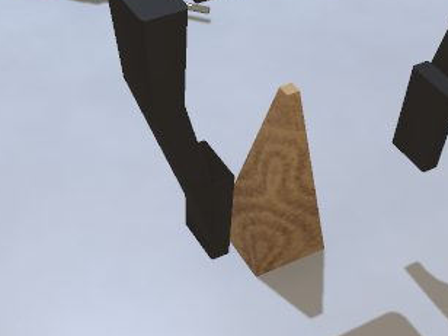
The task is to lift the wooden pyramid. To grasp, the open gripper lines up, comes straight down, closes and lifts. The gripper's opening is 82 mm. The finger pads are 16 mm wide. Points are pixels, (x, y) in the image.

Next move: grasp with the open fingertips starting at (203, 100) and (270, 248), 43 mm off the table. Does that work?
No.
